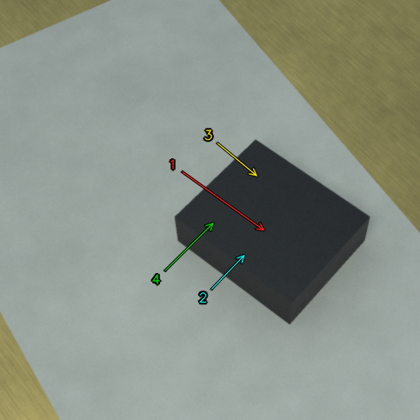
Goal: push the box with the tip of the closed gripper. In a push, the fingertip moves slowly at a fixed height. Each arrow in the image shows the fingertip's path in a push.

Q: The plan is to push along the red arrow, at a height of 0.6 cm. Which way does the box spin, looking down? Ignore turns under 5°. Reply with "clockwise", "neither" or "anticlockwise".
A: neither
